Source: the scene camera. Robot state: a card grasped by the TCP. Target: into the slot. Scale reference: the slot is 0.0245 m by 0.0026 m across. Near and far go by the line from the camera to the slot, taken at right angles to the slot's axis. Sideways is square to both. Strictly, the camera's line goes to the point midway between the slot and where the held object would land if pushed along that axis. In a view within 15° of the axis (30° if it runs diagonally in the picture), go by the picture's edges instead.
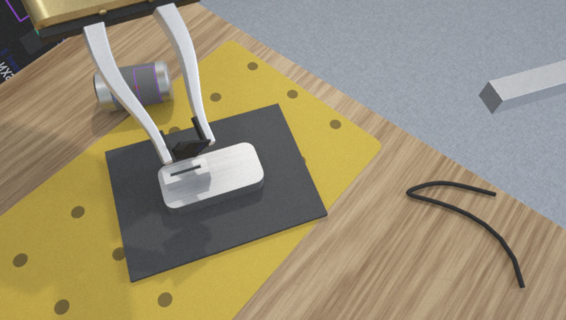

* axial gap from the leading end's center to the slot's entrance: 2.09 cm
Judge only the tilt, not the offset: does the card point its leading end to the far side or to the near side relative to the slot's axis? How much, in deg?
far side, 16°
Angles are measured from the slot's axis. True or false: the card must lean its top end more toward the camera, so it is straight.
False
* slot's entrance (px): (185,170)
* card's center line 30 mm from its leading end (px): (194,142)
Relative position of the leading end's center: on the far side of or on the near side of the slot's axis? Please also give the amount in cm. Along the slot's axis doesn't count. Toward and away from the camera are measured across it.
far side, 0.01 cm
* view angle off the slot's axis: 29°
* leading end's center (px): (180,157)
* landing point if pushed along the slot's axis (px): (185,170)
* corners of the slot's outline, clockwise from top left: (169,173), (199,164), (200,167), (170,176)
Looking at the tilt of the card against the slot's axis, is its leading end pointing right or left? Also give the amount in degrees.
left, 25°
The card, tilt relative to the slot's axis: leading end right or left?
left
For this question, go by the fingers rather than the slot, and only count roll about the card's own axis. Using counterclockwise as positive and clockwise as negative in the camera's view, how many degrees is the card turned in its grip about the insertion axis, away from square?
-14°
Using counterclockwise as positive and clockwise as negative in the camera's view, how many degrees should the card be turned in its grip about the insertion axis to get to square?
+14°
